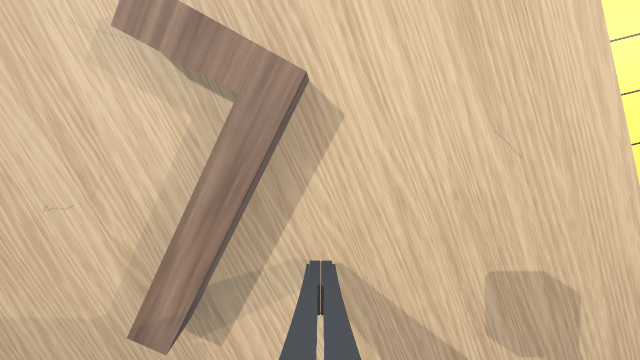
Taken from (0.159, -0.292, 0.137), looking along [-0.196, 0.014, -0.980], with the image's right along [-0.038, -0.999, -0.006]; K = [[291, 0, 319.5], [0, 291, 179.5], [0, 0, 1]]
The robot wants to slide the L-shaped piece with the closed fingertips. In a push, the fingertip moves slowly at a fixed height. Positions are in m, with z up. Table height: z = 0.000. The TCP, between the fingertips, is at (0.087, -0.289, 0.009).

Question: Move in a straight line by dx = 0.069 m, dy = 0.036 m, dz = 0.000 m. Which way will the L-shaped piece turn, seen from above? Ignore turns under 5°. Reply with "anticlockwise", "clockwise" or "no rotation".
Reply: anticlockwise

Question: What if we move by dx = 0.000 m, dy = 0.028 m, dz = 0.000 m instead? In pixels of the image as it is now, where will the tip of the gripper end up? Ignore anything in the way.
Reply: (262, 276)

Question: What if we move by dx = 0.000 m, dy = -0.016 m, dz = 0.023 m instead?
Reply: (360, 303)

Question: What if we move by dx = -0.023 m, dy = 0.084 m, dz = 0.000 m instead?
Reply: (153, 322)

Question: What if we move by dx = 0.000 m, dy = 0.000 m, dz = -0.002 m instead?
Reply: (320, 271)
